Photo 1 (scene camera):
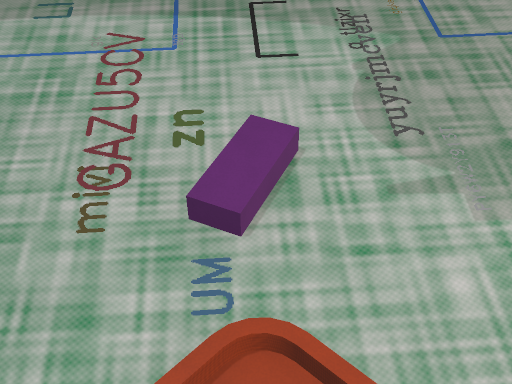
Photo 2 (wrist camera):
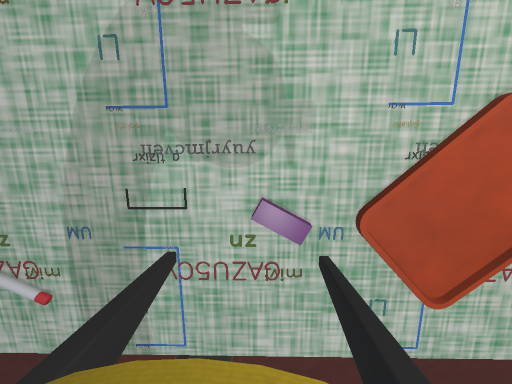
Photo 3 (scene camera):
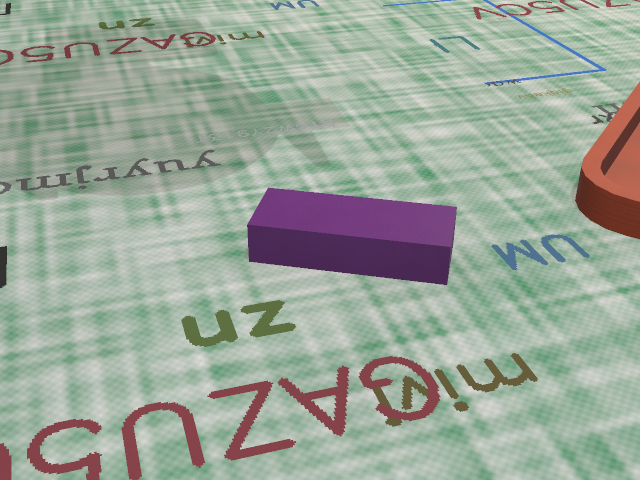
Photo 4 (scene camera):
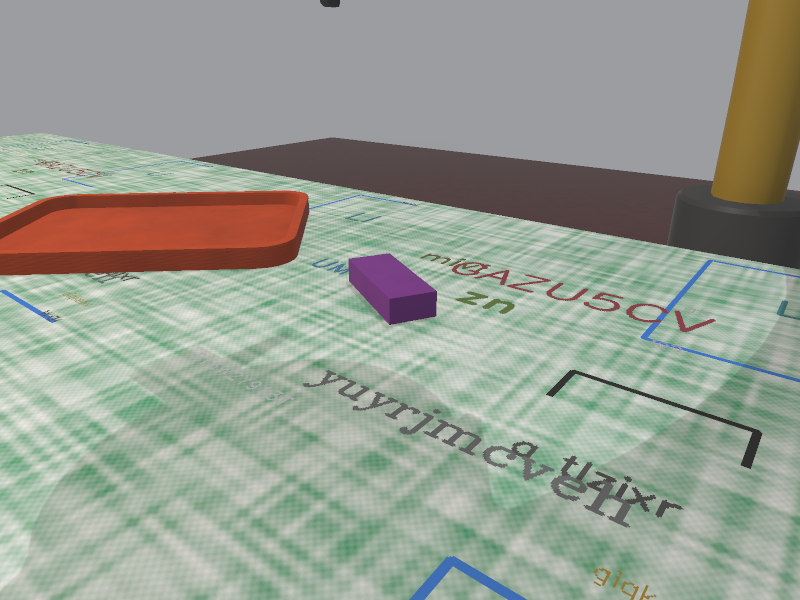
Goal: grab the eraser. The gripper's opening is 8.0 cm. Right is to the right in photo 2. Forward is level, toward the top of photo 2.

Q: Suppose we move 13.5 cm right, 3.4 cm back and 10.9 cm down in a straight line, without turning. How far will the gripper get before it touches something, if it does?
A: All the way
